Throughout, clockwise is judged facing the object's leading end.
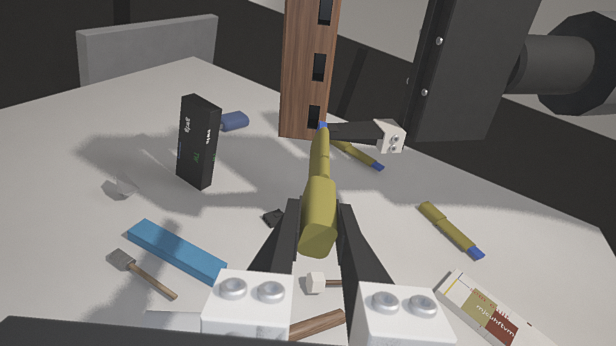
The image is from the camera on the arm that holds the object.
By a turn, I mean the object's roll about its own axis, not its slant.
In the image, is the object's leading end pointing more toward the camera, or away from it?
Away

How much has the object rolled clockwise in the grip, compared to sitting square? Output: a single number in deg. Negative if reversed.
-11
